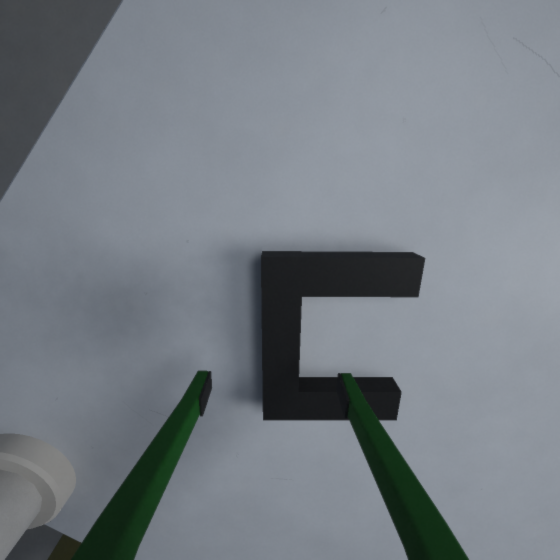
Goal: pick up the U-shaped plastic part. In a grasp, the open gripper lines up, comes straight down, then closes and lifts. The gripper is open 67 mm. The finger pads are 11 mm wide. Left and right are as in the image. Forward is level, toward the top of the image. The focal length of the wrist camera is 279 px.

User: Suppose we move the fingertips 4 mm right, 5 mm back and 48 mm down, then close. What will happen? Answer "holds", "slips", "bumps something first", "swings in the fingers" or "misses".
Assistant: holds

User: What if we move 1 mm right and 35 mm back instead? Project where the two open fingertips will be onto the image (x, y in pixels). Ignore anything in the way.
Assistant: (218, 429) and (335, 431)

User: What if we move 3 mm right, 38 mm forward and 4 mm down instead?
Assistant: (213, 312) and (345, 314)

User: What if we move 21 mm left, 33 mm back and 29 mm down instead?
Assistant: (194, 393) and (294, 394)

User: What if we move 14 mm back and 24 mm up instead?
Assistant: (202, 438) and (345, 439)
